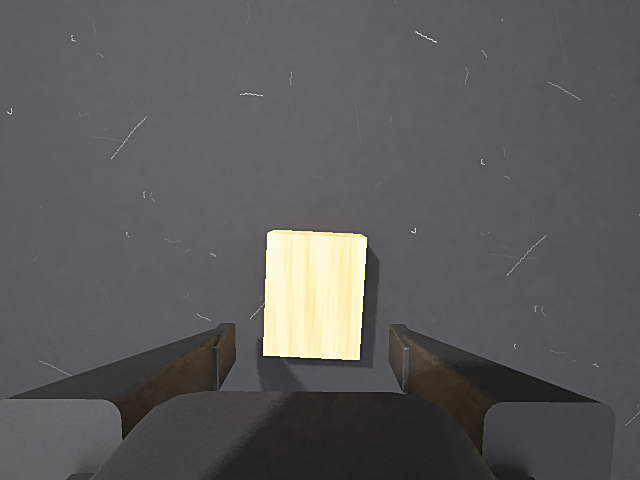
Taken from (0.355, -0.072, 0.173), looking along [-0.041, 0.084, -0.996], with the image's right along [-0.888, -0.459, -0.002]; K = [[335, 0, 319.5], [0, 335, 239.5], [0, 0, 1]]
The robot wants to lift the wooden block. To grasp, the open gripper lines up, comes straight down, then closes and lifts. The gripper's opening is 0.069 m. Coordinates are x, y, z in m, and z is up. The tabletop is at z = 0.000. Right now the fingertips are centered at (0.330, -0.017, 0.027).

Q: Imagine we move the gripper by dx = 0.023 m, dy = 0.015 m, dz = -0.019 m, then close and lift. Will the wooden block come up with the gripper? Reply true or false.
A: false

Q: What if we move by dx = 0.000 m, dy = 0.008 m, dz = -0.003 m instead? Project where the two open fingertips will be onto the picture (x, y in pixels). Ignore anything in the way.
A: (229, 354) and (378, 355)

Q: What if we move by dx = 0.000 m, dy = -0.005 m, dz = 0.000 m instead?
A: (241, 332) and (394, 333)

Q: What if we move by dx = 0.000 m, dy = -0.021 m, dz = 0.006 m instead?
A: (253, 306) and (414, 307)
